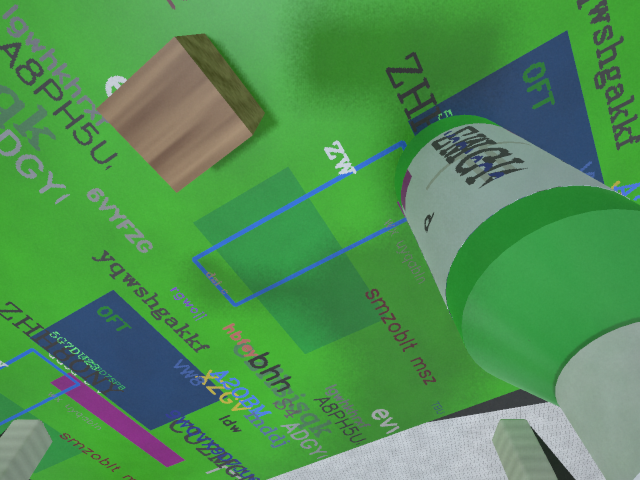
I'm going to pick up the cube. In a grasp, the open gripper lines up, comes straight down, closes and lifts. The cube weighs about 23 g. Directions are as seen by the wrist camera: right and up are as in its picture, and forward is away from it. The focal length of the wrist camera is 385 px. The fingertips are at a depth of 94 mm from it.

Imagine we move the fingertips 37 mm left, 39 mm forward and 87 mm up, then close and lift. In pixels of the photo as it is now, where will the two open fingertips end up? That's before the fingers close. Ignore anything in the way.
(22, 120) and (338, 123)

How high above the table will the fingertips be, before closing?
19 mm

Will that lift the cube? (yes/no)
yes

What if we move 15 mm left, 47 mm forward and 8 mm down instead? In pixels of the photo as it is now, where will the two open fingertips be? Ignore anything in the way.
(99, 388) and (397, 388)

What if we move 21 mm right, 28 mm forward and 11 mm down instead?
(177, 421) and (521, 420)

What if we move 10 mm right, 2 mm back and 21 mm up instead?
(83, 347) and (539, 347)
